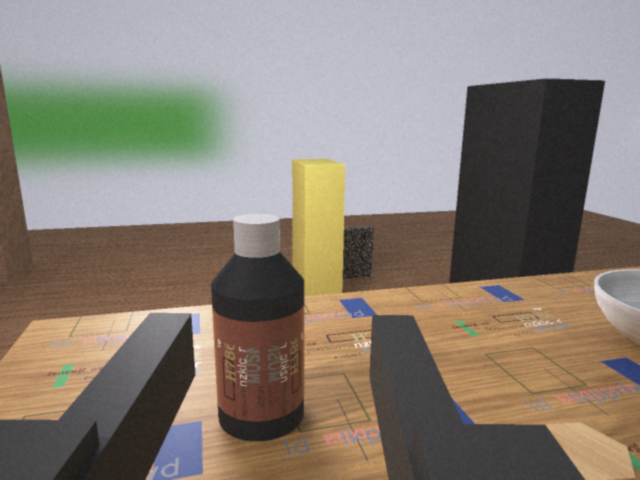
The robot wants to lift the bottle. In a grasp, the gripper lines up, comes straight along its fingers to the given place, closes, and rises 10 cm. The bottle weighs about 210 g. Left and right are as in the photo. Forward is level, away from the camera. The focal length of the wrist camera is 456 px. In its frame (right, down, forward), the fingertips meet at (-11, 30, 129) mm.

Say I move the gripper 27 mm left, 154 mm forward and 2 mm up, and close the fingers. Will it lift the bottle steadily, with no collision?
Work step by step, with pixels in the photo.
Open fingertips: (216, 216) and (298, 217)
Their height above the table: 138 mm
Way in: clear.
The fingers overlap it by 13 mm from their tips.
Width at the pads: 27 mm
Once gripped, the pads press on it about 5° from head-on.
Weight: about 210 g
Center of mass: (259, 337)
The pads can hold that.
Answer: Yes.

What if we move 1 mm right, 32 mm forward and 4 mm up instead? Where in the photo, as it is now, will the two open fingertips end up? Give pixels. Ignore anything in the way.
(221, 289) and (365, 290)

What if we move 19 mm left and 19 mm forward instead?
(150, 315) and (306, 316)

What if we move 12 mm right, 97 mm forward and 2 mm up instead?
(272, 243) and (375, 244)

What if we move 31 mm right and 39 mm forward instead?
(306, 292) and (442, 294)

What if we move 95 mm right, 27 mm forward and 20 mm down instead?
(486, 361) and (627, 363)

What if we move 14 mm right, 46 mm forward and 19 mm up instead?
(261, 236) and (397, 238)

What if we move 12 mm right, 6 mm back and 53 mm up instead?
(221, 158) and (430, 161)
